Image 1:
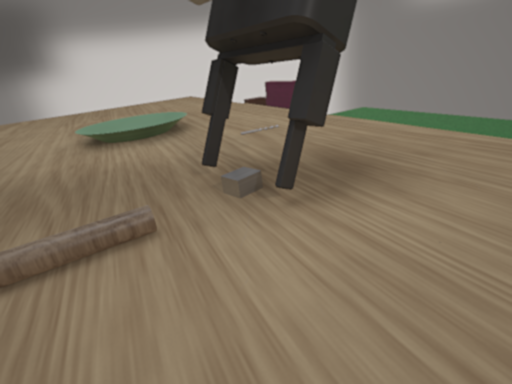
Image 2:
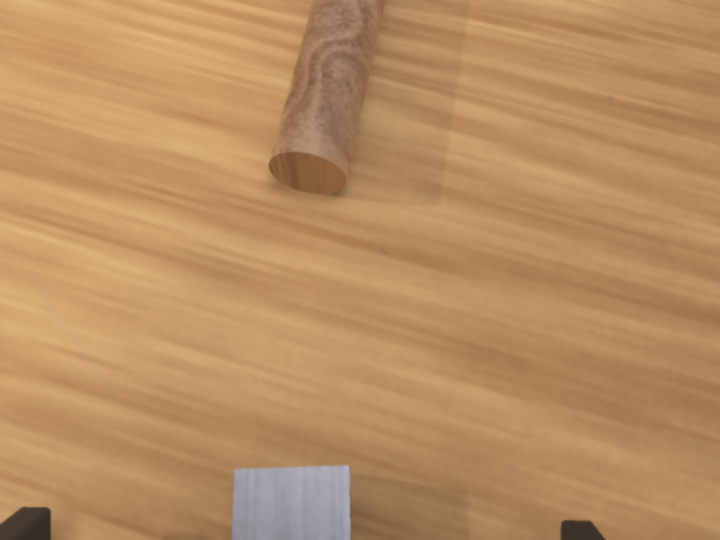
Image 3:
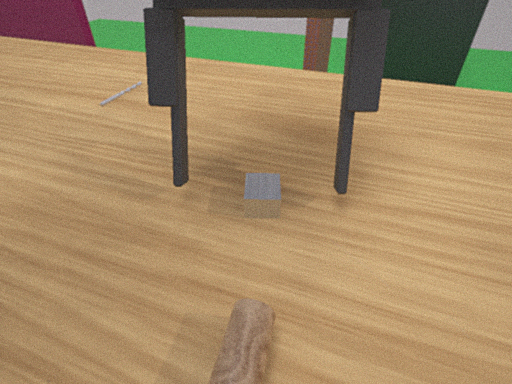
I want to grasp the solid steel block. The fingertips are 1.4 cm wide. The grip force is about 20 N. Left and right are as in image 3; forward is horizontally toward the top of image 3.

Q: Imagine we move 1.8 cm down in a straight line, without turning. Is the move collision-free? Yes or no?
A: No
